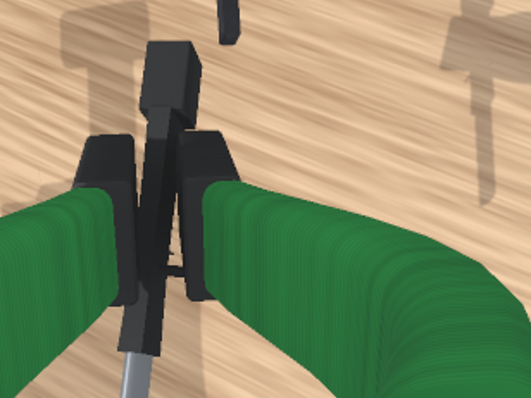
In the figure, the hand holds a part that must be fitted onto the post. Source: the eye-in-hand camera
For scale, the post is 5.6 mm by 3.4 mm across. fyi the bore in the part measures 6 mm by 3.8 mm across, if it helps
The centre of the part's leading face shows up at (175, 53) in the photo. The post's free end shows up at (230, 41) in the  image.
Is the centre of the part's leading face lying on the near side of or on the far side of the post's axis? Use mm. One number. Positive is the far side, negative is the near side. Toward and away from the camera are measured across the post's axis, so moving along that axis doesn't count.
-5

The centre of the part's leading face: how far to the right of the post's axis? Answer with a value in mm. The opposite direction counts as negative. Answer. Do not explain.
-11

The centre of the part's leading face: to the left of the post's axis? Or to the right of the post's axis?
left

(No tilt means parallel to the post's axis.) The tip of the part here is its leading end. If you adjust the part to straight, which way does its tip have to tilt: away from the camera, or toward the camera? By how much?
Toward the camera, 7 degrees

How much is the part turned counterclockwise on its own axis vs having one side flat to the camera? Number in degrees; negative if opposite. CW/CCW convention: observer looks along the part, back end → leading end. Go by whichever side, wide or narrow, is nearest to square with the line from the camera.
17

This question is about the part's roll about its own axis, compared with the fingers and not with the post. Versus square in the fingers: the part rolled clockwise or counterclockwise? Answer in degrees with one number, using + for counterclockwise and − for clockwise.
14

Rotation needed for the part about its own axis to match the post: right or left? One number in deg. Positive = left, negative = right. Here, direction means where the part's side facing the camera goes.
-20

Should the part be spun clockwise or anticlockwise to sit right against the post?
clockwise
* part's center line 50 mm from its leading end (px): (144, 314)
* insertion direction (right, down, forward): [-0.06, -0.99, 0.16]
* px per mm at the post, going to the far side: 1.8
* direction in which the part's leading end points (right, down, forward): [0.10, -0.96, 0.27]
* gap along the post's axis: 4 mm
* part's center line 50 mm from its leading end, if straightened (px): (190, 316)
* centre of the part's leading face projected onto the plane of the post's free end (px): (174, 35)
